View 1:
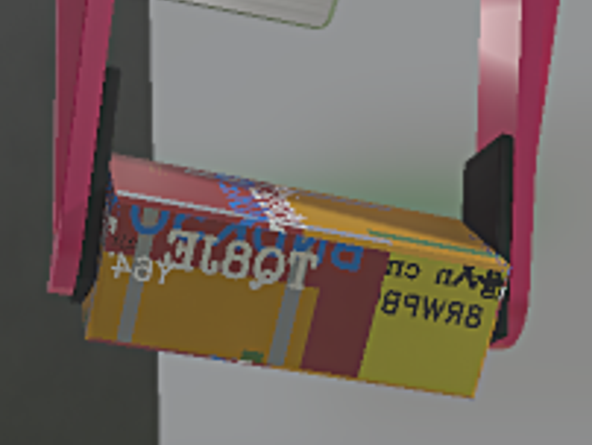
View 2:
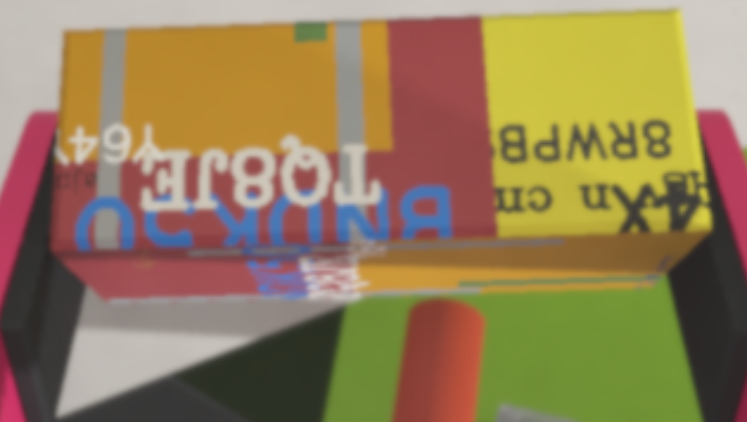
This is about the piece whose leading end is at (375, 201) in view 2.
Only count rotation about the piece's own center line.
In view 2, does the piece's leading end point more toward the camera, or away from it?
away

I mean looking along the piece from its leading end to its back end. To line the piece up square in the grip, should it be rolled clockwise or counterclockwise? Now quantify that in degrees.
counterclockwise, 1.9°

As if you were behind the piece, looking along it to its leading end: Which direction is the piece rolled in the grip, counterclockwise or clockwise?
counterclockwise

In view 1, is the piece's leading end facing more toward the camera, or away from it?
toward

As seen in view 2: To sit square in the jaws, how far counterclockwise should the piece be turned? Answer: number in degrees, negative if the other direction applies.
-1.9
